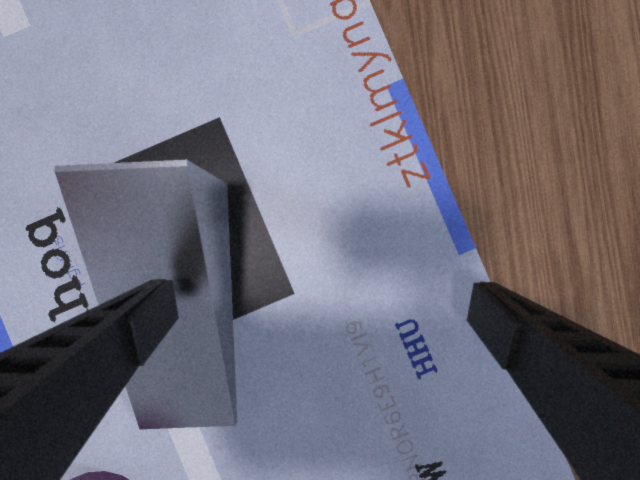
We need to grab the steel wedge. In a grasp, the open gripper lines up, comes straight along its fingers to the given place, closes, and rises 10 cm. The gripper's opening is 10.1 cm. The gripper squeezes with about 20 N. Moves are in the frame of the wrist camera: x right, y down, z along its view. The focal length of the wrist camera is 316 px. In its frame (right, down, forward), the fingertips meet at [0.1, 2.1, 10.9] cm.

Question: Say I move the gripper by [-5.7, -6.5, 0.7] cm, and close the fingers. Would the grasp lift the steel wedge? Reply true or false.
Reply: false

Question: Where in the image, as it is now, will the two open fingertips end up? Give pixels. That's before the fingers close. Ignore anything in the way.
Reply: [29, 119] and [303, 120]

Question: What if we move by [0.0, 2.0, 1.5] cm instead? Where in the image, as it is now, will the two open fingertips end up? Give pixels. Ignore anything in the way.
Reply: [193, 343] and [450, 345]

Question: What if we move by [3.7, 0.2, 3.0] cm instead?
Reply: [290, 289] and [520, 291]

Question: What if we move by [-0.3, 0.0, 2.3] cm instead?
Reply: [194, 288] and [435, 290]
